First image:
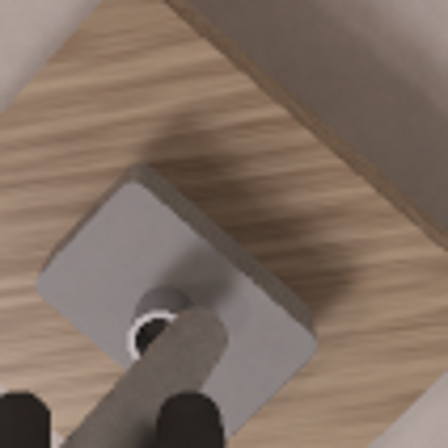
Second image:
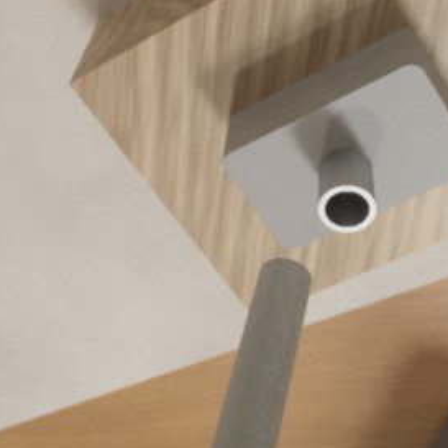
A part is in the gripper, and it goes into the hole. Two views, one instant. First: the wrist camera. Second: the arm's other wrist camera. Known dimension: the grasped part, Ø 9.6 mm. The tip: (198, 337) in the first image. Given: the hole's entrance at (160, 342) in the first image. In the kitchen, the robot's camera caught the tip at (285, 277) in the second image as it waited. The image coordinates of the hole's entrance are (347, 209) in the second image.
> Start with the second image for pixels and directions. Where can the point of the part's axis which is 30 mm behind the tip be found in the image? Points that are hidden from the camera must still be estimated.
(252, 412)

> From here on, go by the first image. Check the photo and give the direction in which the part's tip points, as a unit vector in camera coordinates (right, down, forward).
[0.26, -0.04, 0.96]

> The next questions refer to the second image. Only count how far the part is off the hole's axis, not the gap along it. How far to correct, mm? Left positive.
-12.1 mm

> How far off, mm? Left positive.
12.1 mm

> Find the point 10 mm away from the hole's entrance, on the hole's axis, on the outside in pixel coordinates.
(348, 236)

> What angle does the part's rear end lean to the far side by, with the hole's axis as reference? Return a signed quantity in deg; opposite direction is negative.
6

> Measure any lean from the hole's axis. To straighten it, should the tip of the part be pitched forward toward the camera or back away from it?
The tip should be pitched back away from the camera.

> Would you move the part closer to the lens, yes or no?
No

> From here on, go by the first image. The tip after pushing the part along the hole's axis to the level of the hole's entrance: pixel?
(204, 266)

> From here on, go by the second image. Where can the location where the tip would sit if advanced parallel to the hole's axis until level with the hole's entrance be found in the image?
(291, 160)

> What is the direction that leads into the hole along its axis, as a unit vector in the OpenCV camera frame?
[0.12, -0.53, 0.84]

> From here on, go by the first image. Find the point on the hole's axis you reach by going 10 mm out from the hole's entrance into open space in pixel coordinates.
(157, 361)

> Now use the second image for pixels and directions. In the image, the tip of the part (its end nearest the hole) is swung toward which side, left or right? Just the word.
right

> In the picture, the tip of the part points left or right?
right

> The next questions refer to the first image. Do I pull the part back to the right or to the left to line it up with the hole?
left

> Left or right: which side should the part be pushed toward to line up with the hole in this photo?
left

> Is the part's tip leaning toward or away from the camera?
It's leaning away from the camera.

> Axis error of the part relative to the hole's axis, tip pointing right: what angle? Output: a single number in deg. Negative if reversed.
9

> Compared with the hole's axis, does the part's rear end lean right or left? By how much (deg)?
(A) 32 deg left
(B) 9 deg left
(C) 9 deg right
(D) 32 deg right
B
